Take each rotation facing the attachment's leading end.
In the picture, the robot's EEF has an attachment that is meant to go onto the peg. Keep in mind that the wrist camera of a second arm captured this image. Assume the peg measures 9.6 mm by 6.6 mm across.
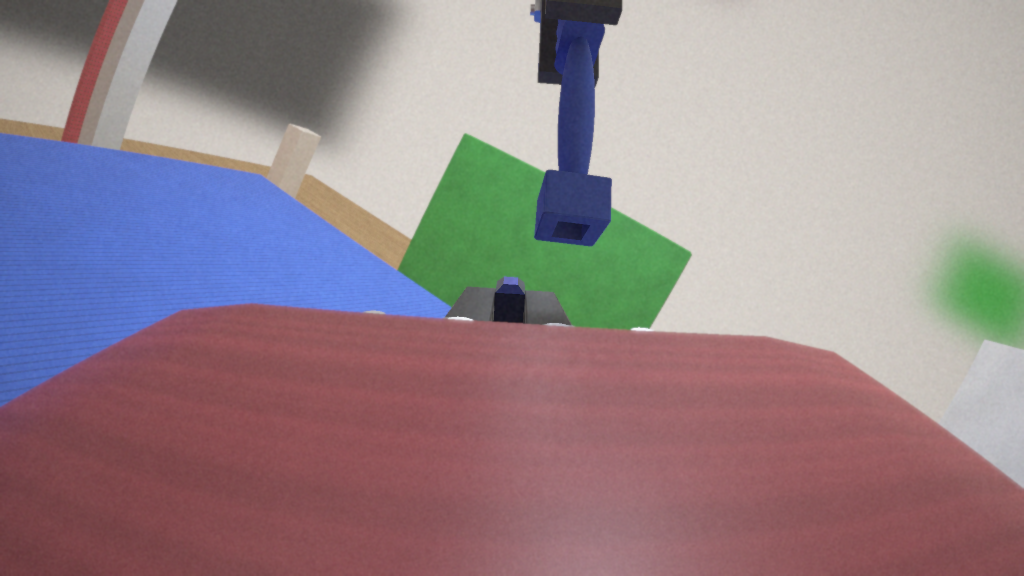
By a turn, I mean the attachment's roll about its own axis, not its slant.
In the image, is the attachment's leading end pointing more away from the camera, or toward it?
Toward
